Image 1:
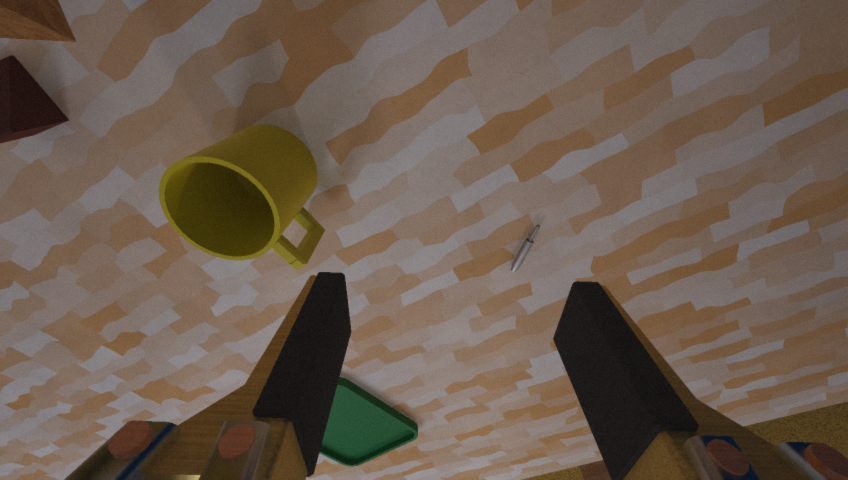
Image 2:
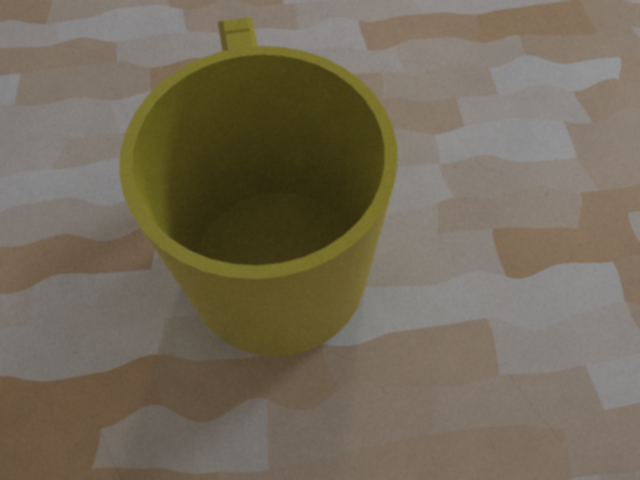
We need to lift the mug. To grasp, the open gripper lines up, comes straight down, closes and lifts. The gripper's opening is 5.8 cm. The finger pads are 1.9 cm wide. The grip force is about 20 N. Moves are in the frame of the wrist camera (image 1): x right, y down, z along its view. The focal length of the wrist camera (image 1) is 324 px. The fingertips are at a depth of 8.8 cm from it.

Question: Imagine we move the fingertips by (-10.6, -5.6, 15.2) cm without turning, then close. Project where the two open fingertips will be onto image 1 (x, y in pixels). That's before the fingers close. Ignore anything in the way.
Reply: (253, 187) and (332, 190)

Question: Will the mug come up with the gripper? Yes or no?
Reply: Yes

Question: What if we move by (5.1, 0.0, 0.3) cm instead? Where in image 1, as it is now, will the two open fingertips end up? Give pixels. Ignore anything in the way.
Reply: (534, 302) and (739, 309)

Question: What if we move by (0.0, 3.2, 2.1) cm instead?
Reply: (363, 385) and (534, 390)
